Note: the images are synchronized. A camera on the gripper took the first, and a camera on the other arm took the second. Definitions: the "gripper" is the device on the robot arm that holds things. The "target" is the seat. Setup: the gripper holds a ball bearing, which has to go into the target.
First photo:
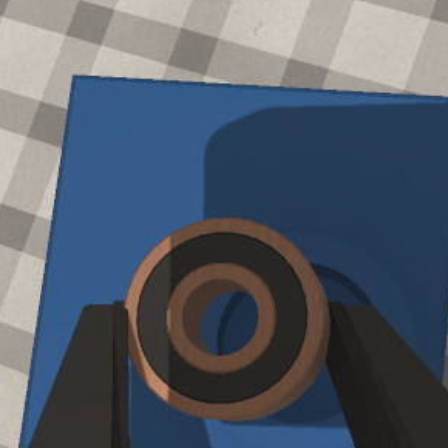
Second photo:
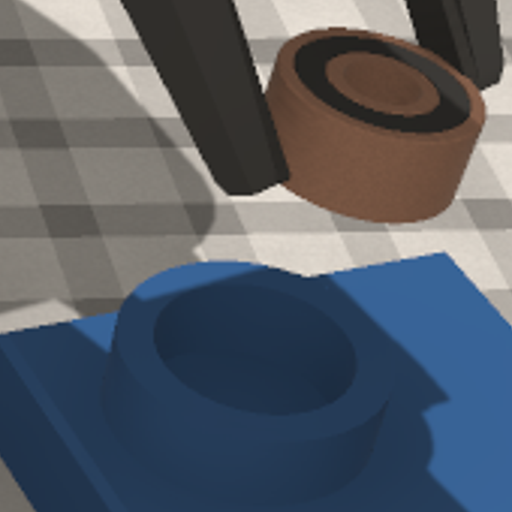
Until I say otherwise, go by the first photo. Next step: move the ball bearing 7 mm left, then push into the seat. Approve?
No. That move goes the wrong way. Tilt the ball bearing's back end 6° right, pivoting on its lower end. Move the ball bearing 7 mm right. Then slide it straight in.
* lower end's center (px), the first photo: [235, 326]
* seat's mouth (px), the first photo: [298, 341]
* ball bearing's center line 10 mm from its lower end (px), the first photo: [220, 317]
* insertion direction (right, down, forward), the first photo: [0.21, 0.13, 0.97]
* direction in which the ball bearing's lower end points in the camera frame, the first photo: [0.30, 0.12, 0.95]
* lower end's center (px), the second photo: [353, 163]
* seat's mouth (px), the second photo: [255, 347]
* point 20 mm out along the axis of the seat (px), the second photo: [293, 206]
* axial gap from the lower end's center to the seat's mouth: 24 mm
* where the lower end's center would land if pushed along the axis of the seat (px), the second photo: [304, 330]
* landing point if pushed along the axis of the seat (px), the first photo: [247, 344]

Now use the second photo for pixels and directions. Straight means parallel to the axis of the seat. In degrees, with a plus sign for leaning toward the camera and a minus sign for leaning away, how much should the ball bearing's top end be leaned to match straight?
+4°

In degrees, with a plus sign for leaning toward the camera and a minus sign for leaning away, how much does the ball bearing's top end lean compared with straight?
-4°
